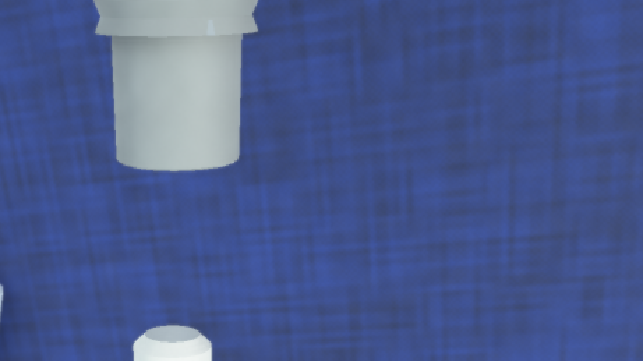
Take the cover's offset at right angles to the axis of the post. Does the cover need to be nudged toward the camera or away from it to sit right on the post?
Toward it

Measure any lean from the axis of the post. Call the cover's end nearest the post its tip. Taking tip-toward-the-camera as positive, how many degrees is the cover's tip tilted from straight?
-4.8 degrees

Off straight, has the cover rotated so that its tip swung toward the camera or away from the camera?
Away from the camera

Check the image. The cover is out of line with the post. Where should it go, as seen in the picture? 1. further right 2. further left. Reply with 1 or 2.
2
